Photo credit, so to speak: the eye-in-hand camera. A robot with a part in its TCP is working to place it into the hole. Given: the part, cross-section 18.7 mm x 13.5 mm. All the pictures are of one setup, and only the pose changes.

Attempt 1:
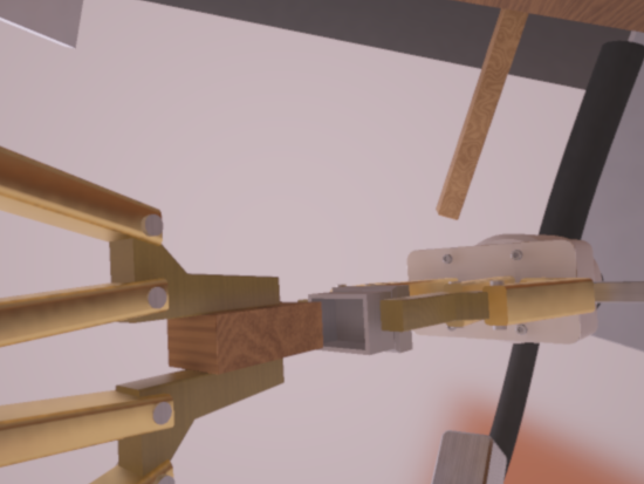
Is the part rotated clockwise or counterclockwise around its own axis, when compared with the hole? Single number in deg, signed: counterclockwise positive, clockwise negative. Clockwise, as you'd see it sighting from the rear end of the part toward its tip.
0
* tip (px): (297, 323)

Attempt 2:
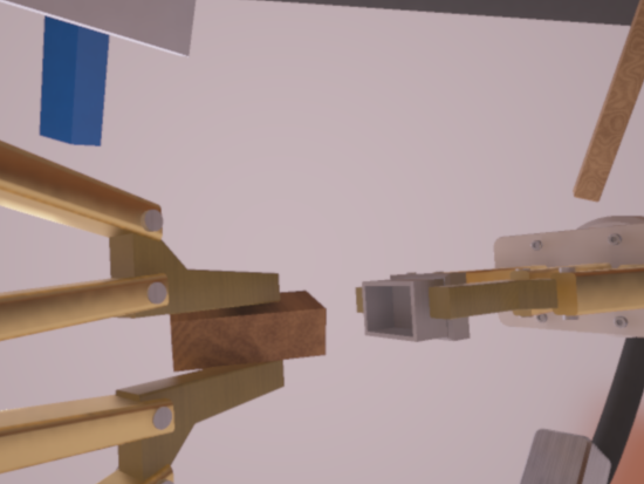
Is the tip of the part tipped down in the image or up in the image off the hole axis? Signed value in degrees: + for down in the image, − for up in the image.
2
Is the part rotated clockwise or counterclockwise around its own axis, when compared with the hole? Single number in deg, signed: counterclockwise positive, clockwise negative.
-13
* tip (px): (315, 320)

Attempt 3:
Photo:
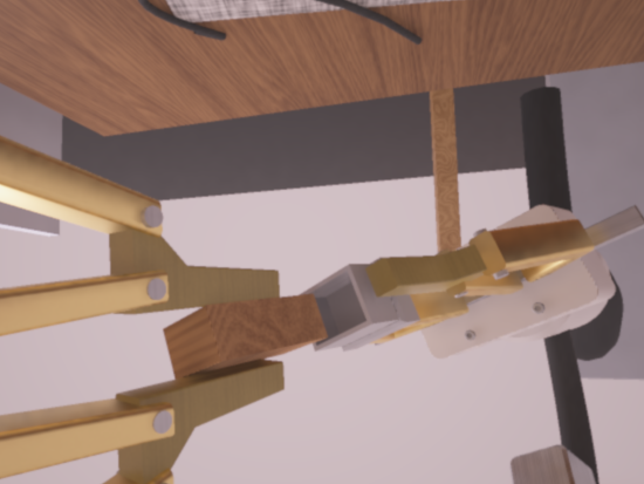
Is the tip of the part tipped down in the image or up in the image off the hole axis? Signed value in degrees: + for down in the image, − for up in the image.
-2
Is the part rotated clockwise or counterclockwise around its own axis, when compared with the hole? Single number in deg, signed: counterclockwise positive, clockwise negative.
-4
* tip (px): (298, 324)

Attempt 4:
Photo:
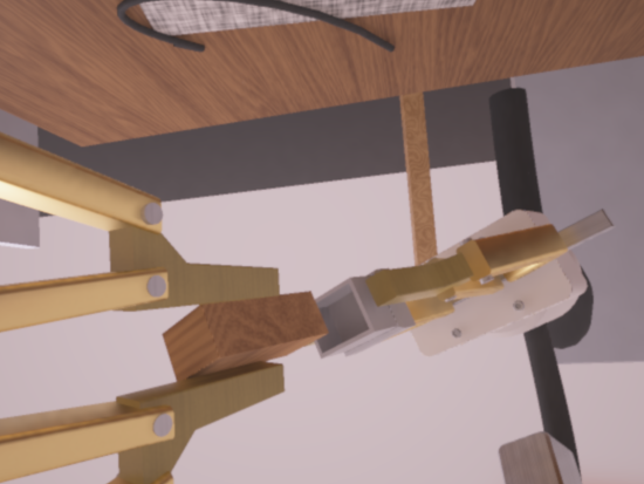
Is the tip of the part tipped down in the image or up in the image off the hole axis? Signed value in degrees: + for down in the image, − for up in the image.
0
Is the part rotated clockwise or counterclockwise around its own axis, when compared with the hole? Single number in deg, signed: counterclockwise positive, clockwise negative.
0
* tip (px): (298, 324)

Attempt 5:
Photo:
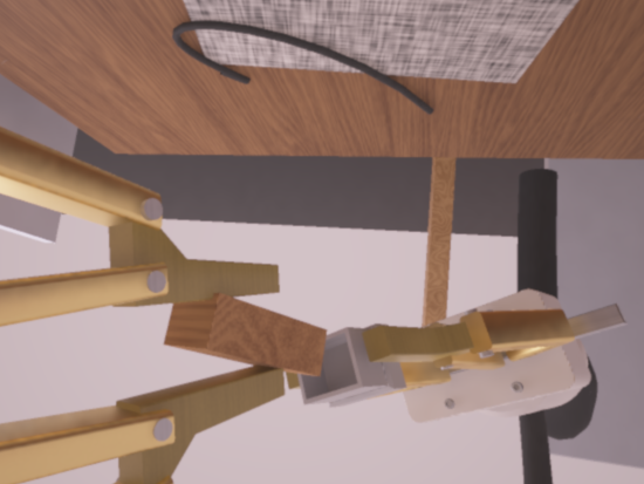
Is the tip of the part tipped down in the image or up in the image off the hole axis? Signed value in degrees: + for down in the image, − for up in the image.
10
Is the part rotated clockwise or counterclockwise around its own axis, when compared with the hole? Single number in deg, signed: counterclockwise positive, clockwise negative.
-20
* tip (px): (300, 350)

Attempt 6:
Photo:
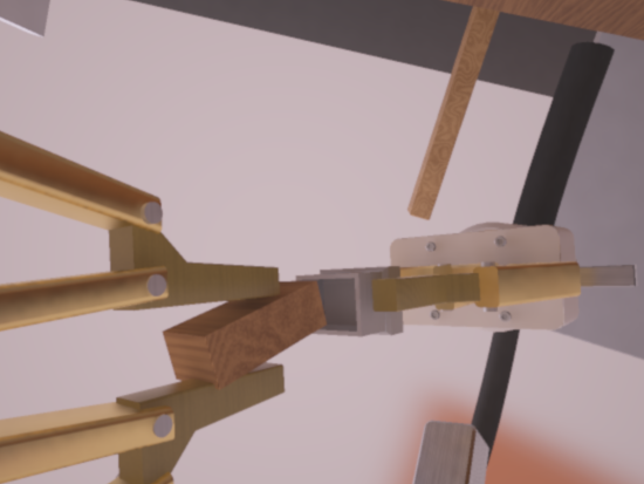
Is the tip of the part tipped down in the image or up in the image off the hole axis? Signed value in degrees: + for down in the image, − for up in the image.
-15
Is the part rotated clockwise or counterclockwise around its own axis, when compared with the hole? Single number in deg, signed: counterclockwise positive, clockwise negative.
0
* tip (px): (298, 302)
